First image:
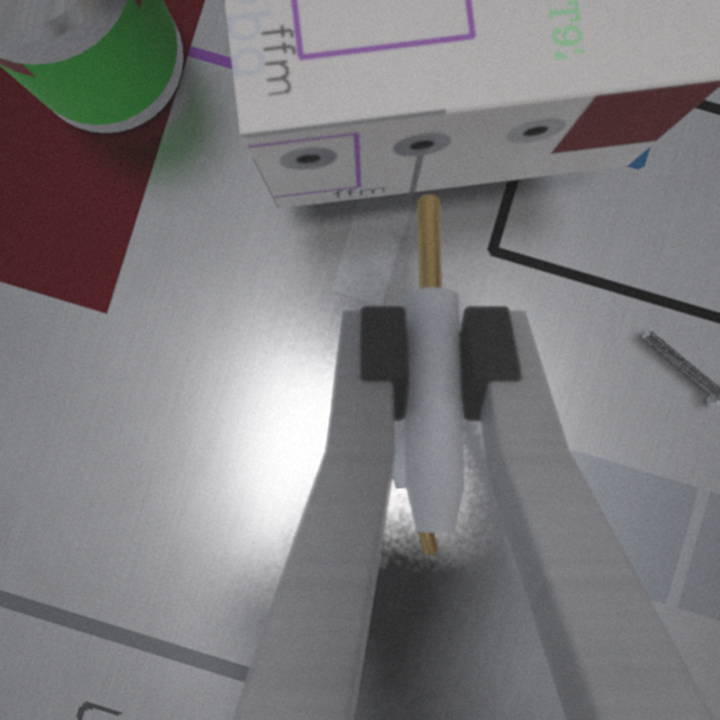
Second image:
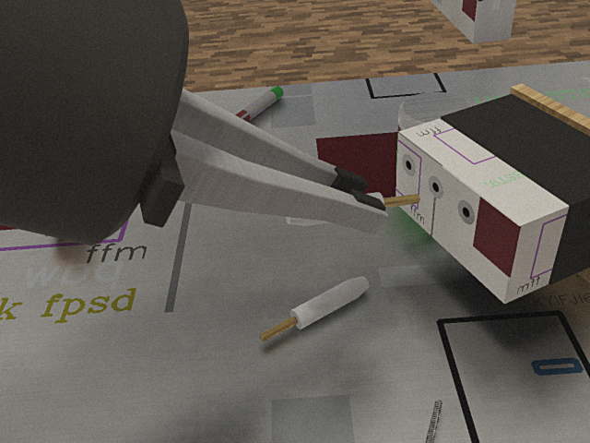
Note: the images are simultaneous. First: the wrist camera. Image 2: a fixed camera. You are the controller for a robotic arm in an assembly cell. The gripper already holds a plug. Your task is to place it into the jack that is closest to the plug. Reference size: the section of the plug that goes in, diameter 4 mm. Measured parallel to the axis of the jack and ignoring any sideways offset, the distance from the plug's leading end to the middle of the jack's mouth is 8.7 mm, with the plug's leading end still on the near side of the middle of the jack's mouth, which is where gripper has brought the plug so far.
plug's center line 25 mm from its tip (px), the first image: (431, 335)
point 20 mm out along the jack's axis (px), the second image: (394, 202)
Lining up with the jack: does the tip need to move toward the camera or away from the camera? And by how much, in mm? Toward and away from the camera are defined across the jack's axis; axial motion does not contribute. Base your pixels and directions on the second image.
1 mm toward
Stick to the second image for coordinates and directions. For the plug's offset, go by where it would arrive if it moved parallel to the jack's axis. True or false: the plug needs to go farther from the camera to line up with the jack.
False
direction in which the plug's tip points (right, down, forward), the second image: [0.94, -0.13, 0.30]
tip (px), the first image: (428, 197)
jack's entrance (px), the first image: (421, 145)
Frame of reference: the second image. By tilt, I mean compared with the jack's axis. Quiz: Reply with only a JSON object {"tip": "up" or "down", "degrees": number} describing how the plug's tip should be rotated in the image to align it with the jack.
{"tip": "up", "degrees": 11}
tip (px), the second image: (418, 198)
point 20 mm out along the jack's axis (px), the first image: (436, 258)
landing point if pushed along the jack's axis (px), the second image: (435, 192)
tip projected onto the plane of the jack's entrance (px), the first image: (422, 149)
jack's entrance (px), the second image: (435, 187)
